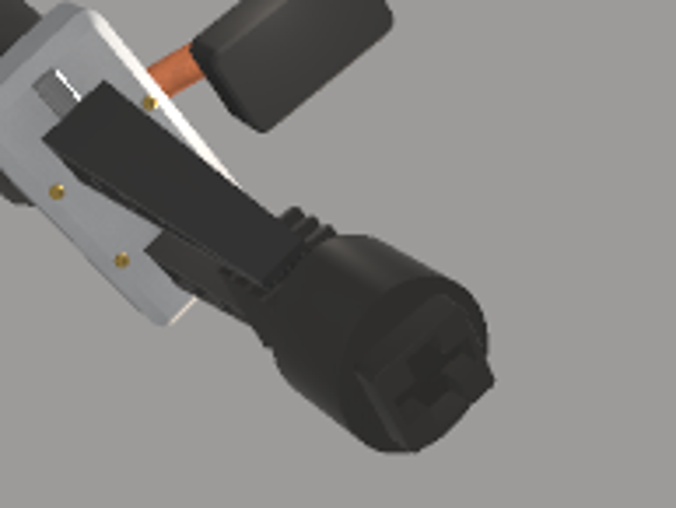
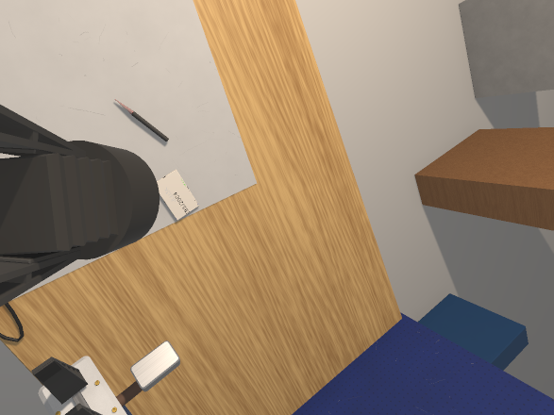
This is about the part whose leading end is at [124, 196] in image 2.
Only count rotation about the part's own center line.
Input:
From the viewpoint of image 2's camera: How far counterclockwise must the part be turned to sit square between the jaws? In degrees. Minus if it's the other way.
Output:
-8

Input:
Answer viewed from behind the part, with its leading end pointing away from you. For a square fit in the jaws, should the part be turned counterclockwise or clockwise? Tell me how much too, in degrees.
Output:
Clockwise, 8°
